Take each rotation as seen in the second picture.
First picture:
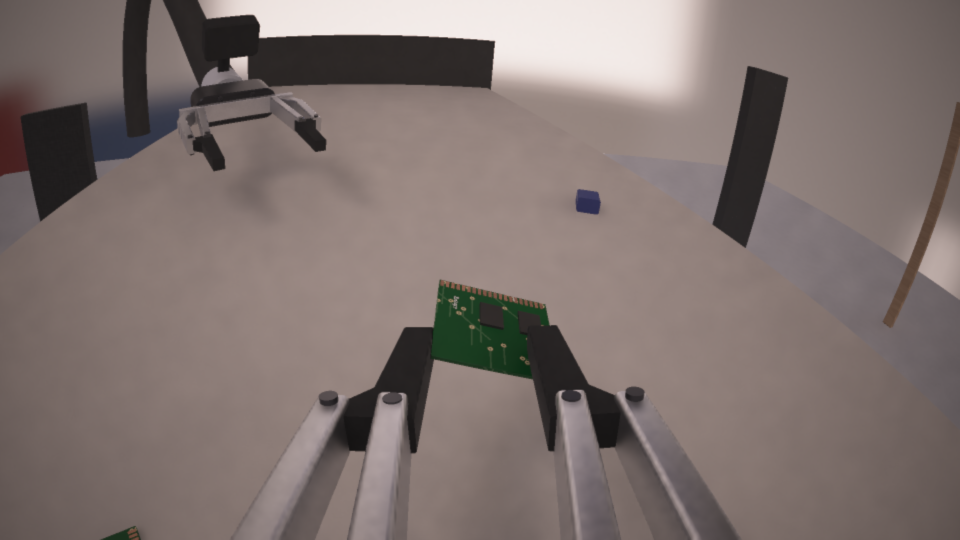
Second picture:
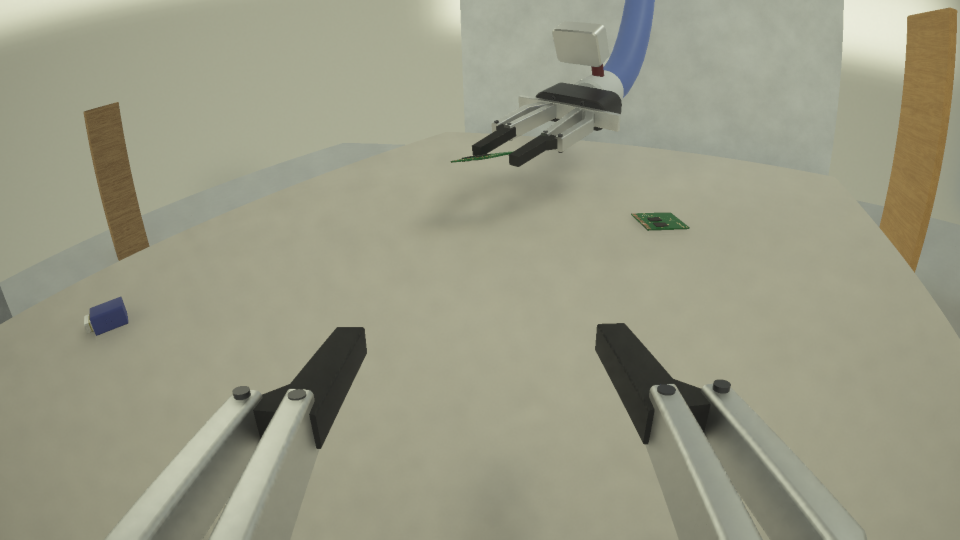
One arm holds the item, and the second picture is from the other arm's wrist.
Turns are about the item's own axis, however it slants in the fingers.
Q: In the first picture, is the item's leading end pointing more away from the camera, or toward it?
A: Away
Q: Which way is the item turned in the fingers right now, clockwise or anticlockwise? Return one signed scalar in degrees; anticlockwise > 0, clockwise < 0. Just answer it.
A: +17
